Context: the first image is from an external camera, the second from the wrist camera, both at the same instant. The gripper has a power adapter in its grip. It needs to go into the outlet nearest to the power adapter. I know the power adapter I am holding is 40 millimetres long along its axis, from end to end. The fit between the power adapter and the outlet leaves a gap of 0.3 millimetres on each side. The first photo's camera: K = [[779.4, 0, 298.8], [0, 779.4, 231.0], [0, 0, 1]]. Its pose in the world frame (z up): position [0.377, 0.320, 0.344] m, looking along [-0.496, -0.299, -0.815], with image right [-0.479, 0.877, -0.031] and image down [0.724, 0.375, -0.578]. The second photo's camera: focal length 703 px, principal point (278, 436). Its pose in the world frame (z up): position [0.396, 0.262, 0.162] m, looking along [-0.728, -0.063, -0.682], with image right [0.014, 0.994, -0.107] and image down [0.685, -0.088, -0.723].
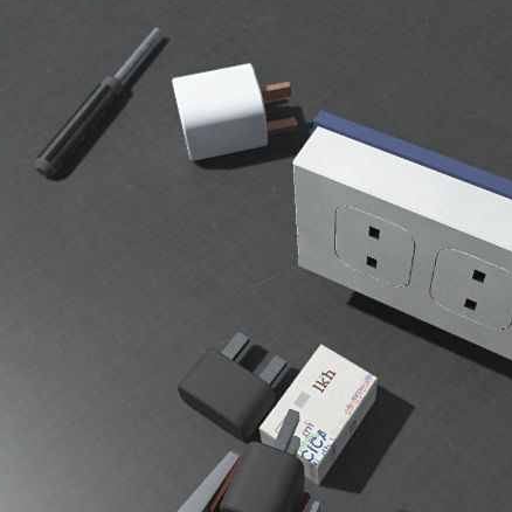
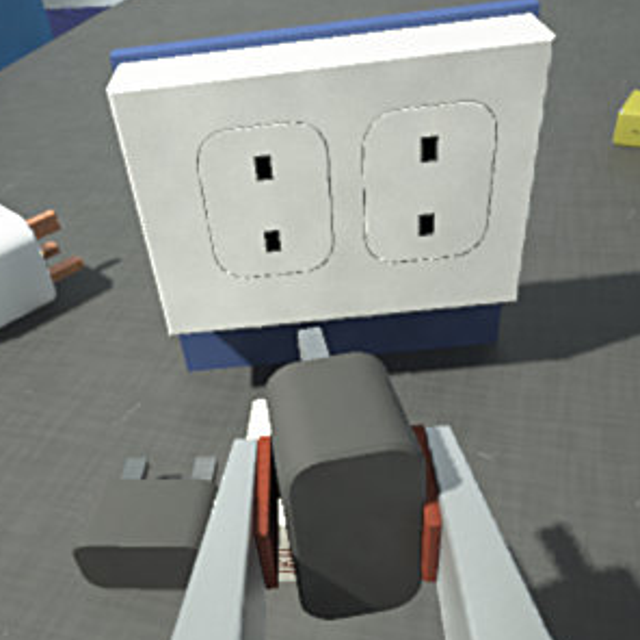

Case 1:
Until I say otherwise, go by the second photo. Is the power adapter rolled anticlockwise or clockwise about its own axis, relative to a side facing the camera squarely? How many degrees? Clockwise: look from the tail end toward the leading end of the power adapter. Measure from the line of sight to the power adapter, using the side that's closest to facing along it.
Clockwise, 9 deg
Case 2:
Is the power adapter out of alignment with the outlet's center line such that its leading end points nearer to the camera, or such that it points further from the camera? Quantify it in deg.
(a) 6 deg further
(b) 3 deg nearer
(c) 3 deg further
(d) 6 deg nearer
c
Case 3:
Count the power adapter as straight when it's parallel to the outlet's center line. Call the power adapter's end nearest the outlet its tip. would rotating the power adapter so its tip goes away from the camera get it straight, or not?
no
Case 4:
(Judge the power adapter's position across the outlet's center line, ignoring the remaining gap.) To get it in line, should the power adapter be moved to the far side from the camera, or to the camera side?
To the far side from the camera, 1.3 mm.
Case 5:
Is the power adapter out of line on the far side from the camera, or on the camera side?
On the camera side, 1.3 mm.
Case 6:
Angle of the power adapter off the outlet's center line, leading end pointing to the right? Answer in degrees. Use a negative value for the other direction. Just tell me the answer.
-7
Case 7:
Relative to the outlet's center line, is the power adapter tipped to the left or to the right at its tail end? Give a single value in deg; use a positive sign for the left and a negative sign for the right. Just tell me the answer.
-7
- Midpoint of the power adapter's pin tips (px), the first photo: (295, 426)
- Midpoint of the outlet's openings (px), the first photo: (372, 248)
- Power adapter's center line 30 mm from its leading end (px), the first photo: (262, 504)
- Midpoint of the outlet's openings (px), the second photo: (268, 206)
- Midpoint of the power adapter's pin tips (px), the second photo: (314, 389)
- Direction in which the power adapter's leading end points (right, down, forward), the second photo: [-0.13, -0.64, 0.76]
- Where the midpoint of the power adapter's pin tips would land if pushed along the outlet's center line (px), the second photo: (299, 200)
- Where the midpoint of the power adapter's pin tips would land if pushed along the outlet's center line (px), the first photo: (392, 255)
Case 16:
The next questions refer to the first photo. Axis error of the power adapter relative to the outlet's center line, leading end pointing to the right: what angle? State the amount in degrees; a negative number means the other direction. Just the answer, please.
-6
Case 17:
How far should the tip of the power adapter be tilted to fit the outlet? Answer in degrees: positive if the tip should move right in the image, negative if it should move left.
+6°
